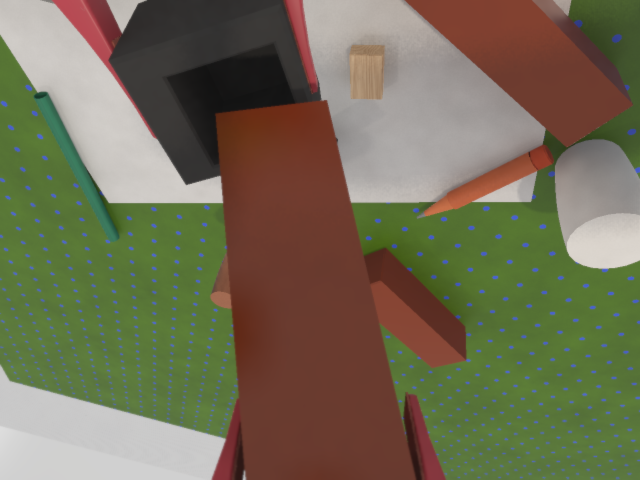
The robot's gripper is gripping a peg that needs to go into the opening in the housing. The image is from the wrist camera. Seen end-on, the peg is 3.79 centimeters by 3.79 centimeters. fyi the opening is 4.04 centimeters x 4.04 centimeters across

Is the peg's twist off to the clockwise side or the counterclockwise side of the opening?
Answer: clockwise
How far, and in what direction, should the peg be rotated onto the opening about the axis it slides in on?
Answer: 14 degrees counterclockwise
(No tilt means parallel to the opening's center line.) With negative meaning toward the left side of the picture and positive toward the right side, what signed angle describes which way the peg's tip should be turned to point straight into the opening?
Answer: +8°
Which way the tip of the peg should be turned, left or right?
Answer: It should be turned to the right.
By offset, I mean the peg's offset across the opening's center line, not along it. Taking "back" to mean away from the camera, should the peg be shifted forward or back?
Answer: forward
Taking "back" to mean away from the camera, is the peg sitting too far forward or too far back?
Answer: too far back
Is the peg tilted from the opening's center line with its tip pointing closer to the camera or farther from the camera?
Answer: closer
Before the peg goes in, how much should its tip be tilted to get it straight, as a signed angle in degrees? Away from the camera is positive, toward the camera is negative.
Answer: +15°
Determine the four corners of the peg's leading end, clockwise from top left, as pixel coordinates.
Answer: (219, 113), (322, 100), (322, 164), (235, 176)
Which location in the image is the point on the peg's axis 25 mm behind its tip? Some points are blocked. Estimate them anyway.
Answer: (284, 196)
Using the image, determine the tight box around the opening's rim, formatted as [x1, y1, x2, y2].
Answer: [165, 44, 308, 166]
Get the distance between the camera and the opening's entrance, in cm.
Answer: 19.3 cm
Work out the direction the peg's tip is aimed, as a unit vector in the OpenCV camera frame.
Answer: [-0.16, -0.86, 0.48]
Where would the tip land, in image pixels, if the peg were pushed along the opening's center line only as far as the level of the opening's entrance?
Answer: (275, 125)
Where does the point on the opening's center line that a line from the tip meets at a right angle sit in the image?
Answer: (239, 126)
